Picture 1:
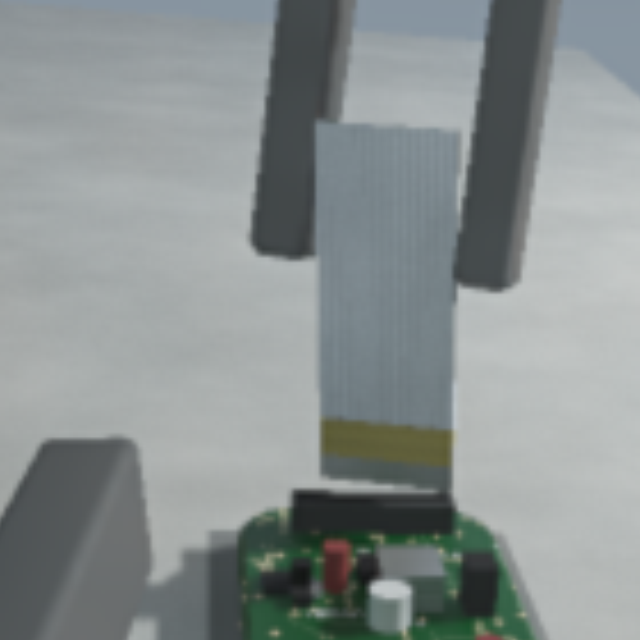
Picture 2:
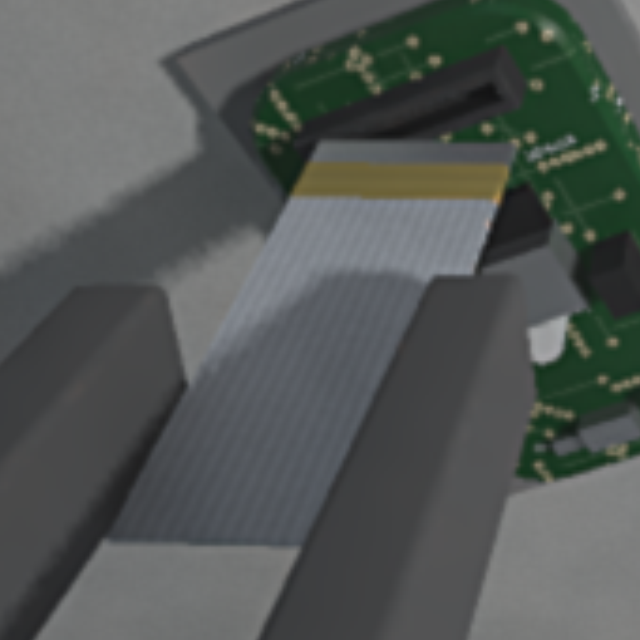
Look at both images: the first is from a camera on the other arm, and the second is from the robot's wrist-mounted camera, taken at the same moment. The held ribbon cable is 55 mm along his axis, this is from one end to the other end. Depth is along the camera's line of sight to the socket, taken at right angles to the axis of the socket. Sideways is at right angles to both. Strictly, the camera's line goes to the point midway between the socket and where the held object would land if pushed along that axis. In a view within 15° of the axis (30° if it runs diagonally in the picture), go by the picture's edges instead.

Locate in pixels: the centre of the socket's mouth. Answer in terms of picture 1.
(373, 496)
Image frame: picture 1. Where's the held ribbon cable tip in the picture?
(386, 483)
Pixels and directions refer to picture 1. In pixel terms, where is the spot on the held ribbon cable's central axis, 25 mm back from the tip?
(386, 328)
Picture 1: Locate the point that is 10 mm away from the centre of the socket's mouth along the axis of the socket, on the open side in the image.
(377, 436)
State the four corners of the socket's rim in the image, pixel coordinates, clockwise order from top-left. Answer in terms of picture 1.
(301, 492), (443, 494), (445, 500), (302, 498)
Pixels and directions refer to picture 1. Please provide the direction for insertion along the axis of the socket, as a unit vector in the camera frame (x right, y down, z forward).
[-0.09, 0.94, 0.34]
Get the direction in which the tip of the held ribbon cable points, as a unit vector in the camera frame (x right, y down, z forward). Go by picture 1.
[-0.03, 0.93, 0.37]
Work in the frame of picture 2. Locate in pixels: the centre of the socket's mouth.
(405, 127)
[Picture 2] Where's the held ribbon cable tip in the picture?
(418, 145)
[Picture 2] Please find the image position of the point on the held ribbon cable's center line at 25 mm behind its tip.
(350, 296)
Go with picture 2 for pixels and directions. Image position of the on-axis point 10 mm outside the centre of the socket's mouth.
(384, 178)
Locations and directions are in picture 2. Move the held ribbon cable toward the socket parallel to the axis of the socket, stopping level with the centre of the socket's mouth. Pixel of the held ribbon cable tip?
(424, 132)
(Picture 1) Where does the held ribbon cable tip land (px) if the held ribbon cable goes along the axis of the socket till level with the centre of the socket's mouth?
(384, 500)
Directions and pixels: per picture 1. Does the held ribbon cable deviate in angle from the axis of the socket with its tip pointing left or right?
Right
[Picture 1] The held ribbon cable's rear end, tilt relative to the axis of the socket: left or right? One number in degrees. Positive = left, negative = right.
4
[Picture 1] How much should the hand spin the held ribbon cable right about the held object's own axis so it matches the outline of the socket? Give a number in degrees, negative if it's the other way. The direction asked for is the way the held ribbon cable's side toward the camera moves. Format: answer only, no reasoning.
21
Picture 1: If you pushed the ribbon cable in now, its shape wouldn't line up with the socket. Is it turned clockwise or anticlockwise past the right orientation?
It's turned clockwise past it.
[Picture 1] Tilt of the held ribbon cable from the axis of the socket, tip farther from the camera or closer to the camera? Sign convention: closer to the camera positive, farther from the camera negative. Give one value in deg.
-1
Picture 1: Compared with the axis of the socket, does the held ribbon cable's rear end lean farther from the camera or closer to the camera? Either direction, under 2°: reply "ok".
ok
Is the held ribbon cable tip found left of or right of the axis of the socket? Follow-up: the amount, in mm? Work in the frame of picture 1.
1.7 mm right
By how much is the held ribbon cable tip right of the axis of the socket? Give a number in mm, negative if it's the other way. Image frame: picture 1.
1.7
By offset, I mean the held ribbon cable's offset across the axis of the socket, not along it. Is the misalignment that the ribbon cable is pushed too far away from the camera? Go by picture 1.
No
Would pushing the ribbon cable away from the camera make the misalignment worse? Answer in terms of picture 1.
No
